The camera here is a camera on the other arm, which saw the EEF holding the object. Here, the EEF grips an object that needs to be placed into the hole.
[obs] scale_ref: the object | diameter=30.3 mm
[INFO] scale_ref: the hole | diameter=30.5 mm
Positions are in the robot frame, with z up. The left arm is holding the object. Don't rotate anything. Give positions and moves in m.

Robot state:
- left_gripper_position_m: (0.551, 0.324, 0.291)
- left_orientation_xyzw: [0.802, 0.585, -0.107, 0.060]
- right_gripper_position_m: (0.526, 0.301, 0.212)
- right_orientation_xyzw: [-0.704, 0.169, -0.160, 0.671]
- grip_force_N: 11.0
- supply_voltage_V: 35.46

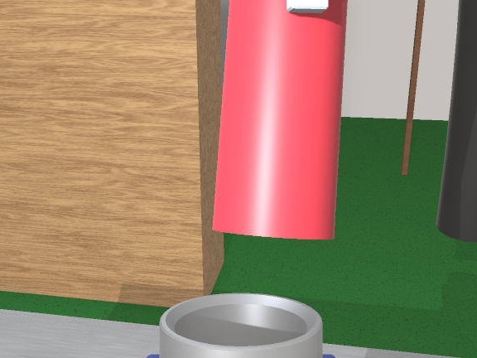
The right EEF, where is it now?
(0.526, 0.301, 0.212)
